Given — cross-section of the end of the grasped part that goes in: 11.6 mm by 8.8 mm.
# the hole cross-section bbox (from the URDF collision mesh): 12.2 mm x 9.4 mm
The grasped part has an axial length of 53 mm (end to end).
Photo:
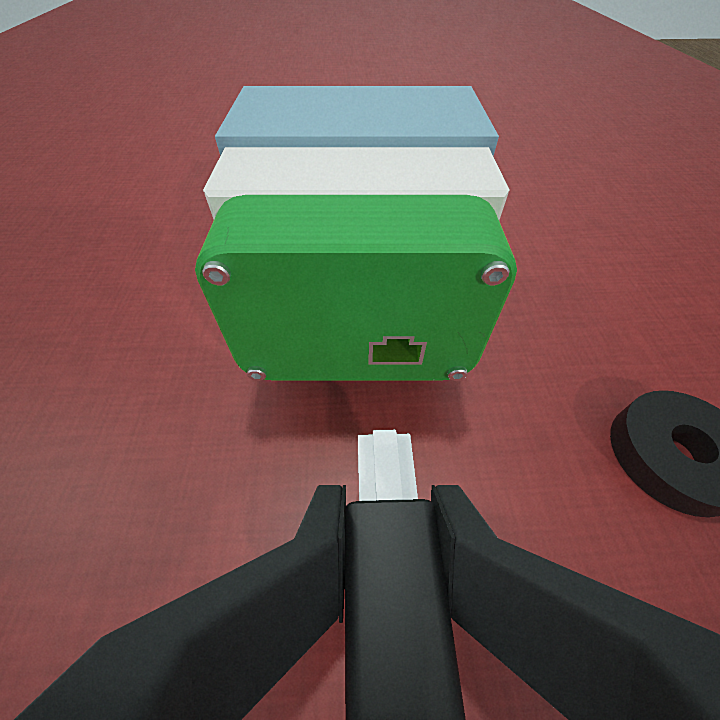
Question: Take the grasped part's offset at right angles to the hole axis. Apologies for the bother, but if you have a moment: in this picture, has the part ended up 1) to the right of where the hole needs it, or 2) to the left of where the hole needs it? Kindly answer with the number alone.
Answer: 2
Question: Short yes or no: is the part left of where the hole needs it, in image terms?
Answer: Yes
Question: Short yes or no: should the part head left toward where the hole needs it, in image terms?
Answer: No
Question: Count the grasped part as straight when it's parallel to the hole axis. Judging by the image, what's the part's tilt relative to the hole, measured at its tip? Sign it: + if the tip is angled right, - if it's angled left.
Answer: -2°
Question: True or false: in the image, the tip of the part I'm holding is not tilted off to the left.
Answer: False
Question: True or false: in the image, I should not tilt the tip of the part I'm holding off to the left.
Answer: True
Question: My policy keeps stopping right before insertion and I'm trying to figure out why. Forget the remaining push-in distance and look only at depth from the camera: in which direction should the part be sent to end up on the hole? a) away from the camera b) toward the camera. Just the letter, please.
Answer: b
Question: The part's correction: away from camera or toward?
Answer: Toward the camera.
